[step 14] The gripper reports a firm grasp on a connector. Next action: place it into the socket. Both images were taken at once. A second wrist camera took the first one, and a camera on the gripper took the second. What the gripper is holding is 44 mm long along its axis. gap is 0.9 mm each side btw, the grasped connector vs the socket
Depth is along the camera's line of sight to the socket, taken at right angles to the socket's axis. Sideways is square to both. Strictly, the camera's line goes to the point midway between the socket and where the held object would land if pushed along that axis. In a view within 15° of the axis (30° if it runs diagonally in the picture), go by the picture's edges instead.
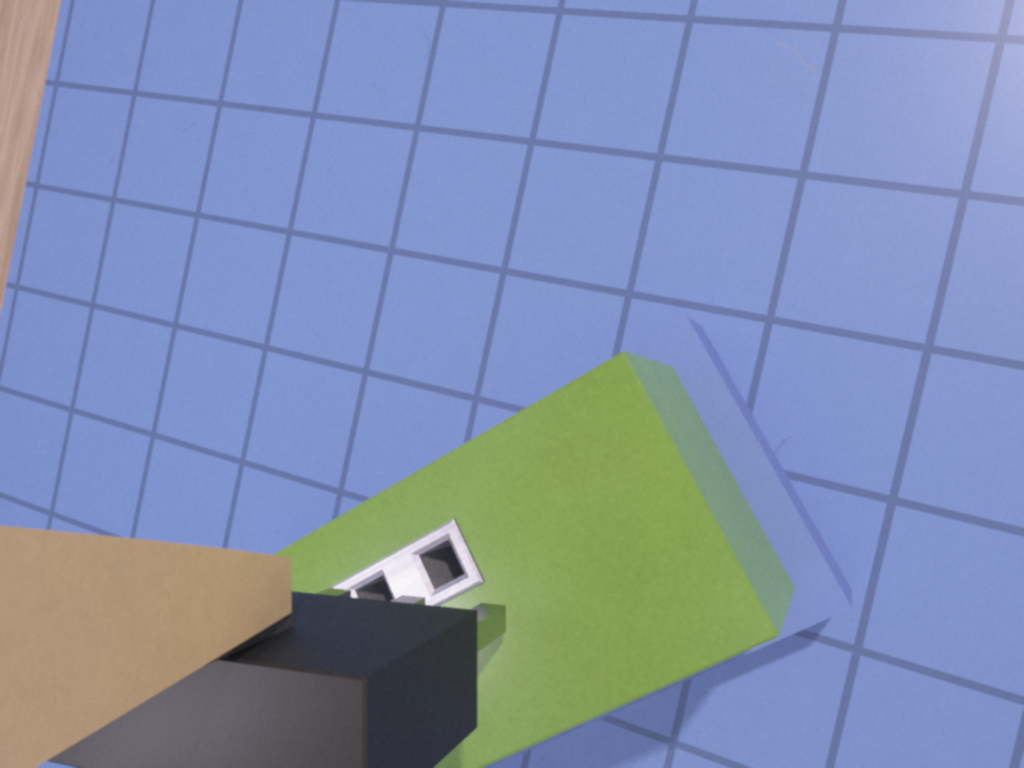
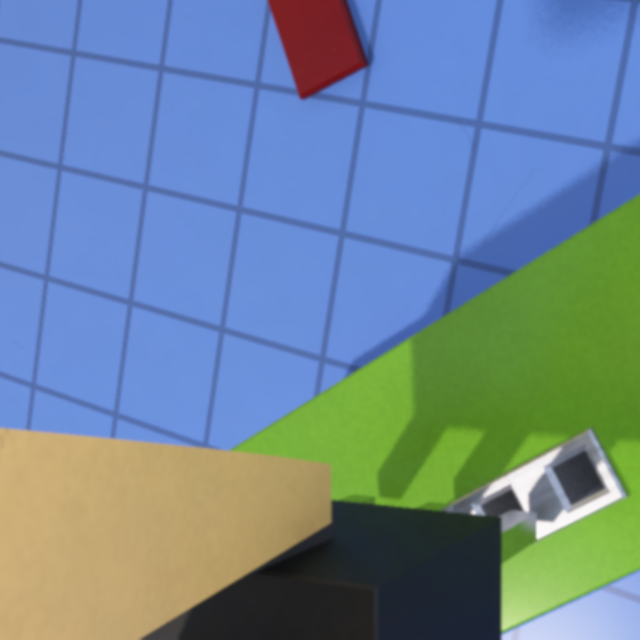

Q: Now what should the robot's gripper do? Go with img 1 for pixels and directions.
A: Swing the connector's back end 2 degrees toward the top of the picture, pivoting on its tip. Twist it 29 degrees anticlockwise, as seen from its back end. Move the connector 3 mm toward the top of the picture and 7 mm away from the viewer. Then guide it straight in.

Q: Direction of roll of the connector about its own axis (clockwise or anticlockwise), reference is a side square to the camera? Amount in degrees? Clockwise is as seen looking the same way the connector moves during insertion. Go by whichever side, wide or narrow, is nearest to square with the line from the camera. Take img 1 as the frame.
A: 29 degrees clockwise

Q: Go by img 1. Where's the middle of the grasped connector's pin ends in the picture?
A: (414, 608)

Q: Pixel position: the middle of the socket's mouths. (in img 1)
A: (373, 600)

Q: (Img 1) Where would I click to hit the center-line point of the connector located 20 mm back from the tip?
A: (335, 649)

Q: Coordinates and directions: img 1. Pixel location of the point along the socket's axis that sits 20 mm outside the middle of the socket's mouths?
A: (292, 630)

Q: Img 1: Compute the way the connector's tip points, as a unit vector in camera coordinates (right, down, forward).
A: [0.36, 0.00, 0.93]

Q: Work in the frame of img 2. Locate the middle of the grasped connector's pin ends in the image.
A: (440, 516)

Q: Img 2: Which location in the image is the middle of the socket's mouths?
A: (502, 517)

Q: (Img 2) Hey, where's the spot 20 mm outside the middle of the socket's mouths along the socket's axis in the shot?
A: (426, 567)

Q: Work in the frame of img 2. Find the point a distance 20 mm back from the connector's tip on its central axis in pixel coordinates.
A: (354, 558)

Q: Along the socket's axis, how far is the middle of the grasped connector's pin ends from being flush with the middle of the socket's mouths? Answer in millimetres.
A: 2 mm

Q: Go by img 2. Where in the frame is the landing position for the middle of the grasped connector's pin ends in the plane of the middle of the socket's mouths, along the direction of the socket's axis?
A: (449, 511)

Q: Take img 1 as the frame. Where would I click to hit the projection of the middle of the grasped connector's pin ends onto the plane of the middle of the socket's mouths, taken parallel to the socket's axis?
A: (422, 605)

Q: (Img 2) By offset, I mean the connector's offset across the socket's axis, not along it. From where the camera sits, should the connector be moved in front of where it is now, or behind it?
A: in front
